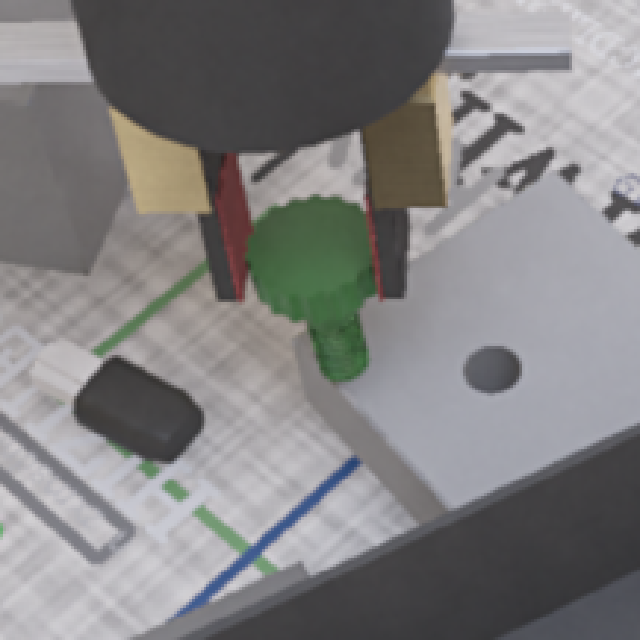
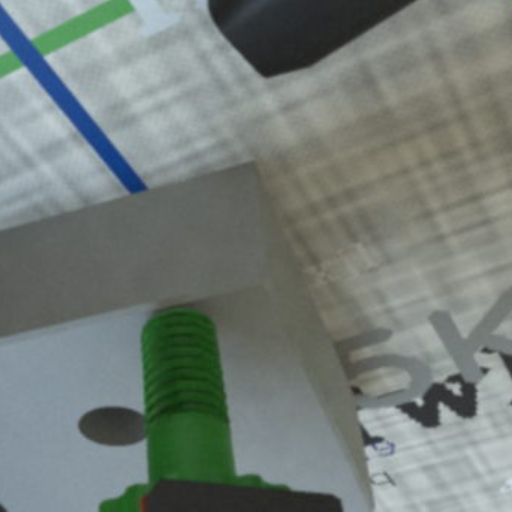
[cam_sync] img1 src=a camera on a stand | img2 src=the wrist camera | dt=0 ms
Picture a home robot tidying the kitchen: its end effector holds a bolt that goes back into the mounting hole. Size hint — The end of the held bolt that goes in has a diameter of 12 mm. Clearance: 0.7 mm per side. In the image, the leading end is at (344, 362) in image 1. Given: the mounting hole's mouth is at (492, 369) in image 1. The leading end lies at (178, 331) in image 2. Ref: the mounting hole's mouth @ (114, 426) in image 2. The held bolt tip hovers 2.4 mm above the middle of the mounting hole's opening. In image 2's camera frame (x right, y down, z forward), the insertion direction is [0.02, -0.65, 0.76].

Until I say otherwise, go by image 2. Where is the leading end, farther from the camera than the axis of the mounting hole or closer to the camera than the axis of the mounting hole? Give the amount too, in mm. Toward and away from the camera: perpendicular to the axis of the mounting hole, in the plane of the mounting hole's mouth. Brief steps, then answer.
Image 2: leading end at (178, 331), mounting hole at (114, 426)
Image 1: leading end at (344, 362), mounting hole at (492, 369)
Let g be the gap along the axis, d the offset away from image 2's camera, and s the offset to the right in image 2
s ≈ 10.0 mm
In image 2 it looks -14.4 mm out along the axis: 0.86 g + 0.51 d - 0.02 s = -14.4
In image 1 it looks -32.8 mm across the axis (right is positive): 0.99 d - 0.16 s = -32.8
Solving: g = 2.2 mm, d = -31.5 mm
Final answer: closer, 31.5 mm

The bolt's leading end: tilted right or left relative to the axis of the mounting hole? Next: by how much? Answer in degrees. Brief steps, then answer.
Leading end at (178, 331)
20 mm back along its center line: (189, 449)
If it were straight, that would be at (178, 451)
The difference has a component of 10.5 px right
At about 7.38 px/mm, that's 10.5 / 7.38 = 1.4 mm
Its rear end leans asin(1.4 / 20) = 4° that way, so its leading end points left
Final answer: left, 4 degrees
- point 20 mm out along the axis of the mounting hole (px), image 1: (486, 317)
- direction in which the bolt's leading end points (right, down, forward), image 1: [0.08, 0.61, 0.79]
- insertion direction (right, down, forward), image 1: [0.03, 0.57, 0.82]
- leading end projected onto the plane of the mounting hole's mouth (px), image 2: (178, 318)
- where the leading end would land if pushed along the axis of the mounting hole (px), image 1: (345, 369)
